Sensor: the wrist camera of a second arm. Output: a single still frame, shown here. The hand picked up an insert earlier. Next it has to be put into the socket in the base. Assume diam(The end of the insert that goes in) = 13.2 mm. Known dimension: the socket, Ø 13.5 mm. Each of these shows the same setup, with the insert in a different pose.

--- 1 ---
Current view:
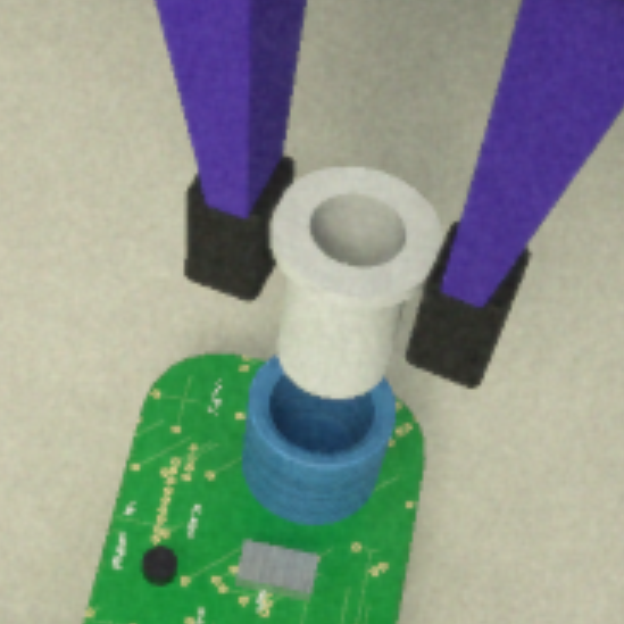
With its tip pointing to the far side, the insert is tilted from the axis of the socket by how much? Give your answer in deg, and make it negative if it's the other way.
0

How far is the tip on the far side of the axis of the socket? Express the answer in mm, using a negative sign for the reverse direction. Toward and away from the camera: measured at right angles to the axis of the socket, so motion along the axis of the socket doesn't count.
0
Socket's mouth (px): (323, 402)

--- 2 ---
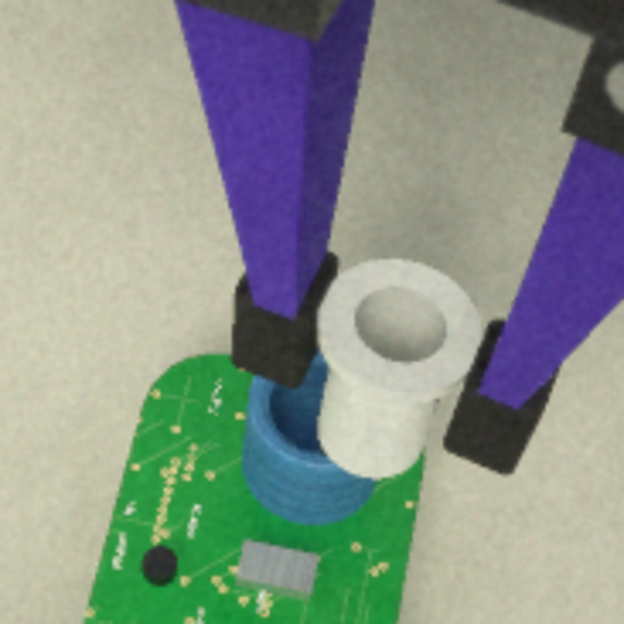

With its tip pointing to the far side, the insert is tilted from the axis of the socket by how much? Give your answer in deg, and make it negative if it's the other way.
0

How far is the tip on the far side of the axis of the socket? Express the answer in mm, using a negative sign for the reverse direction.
-4
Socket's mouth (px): (323, 402)
